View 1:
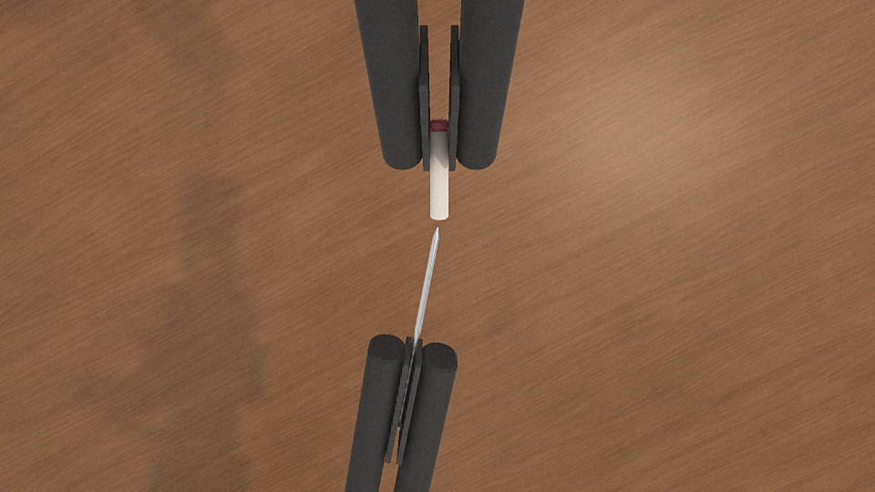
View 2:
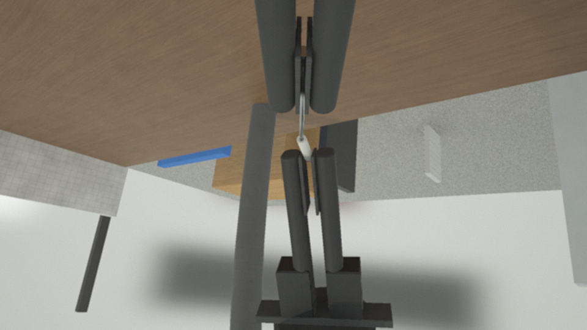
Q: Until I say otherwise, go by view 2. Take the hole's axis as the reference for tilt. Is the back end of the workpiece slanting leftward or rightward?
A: It slants rightward.

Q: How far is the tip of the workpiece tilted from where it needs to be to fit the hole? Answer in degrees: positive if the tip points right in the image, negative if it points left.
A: -10°

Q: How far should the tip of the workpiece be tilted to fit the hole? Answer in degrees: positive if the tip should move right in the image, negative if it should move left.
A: +10°

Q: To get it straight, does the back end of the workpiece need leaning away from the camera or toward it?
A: Away from the camera

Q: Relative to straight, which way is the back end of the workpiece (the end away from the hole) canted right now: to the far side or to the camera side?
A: Camera side

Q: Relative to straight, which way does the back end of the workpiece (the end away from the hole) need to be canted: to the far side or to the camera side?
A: Far side
